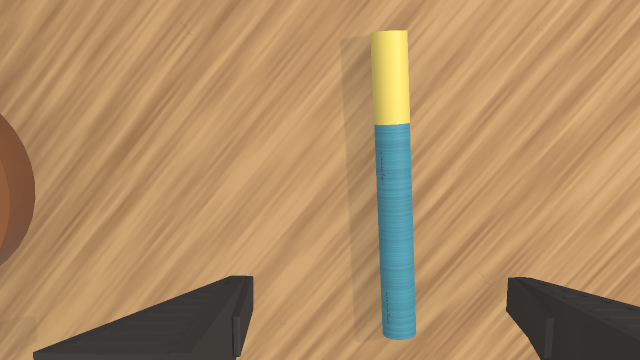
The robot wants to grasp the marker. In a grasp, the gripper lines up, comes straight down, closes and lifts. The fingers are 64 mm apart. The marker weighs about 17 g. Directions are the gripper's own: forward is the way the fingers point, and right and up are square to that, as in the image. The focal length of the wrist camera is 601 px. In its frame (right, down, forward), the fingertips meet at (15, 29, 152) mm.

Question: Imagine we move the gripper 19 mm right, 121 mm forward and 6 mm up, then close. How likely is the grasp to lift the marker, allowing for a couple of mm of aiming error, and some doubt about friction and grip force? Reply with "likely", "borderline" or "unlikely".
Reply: borderline

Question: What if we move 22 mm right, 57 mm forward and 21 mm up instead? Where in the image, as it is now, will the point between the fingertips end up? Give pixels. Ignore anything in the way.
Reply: (428, 177)

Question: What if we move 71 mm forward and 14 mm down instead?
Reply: (359, 262)
